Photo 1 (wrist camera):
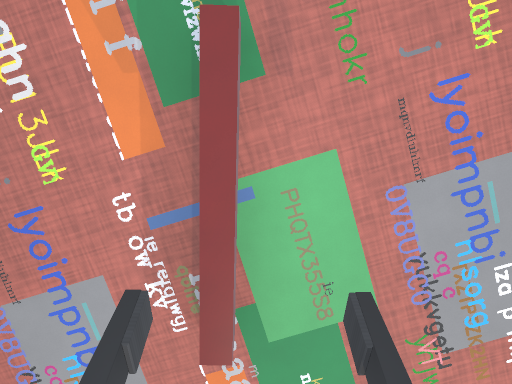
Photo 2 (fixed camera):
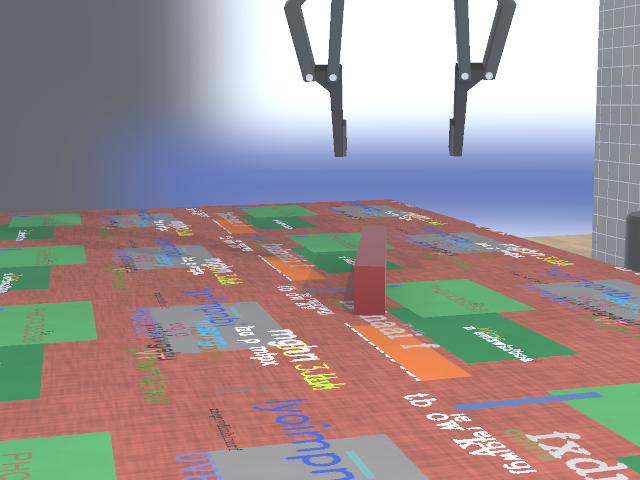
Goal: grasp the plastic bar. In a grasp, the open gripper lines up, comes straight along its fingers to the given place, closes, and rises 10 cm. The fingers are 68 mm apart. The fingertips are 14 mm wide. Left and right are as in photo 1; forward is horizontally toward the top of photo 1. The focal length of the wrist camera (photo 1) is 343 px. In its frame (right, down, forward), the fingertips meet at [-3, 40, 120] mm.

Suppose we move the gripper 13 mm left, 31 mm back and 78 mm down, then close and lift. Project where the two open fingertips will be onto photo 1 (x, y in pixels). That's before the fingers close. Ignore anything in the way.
[170, 288] and [285, 289]

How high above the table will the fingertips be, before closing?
17 mm

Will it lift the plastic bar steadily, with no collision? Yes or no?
Yes

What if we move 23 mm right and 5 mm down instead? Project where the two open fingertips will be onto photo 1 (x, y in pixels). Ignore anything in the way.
[218, 297] and [405, 299]

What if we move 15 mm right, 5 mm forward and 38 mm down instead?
[207, 251] and [356, 253]

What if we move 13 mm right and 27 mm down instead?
[200, 273] and [359, 274]

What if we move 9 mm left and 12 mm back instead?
[127, 335] and [319, 337]

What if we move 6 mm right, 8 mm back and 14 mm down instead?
[178, 304] and [350, 306]

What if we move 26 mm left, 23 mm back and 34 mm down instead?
[117, 314] and [266, 316]

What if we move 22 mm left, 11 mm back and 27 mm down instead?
[118, 298] and [276, 299]
